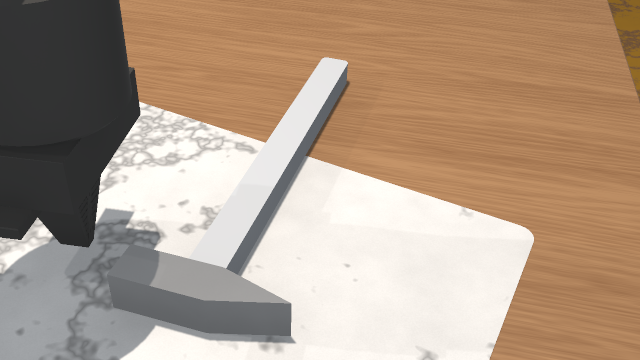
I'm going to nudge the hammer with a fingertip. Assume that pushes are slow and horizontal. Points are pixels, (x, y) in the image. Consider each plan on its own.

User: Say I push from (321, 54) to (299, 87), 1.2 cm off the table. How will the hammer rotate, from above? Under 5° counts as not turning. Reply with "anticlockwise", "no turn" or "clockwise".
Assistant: no turn

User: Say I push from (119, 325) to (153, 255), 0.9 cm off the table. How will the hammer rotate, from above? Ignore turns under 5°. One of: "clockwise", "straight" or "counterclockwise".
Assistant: clockwise

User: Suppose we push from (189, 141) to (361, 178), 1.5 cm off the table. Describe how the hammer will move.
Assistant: It slides, and turns clockwise by about 35° (seen from above).

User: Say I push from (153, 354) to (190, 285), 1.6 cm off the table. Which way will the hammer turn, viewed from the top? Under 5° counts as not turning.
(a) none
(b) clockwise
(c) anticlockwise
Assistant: a
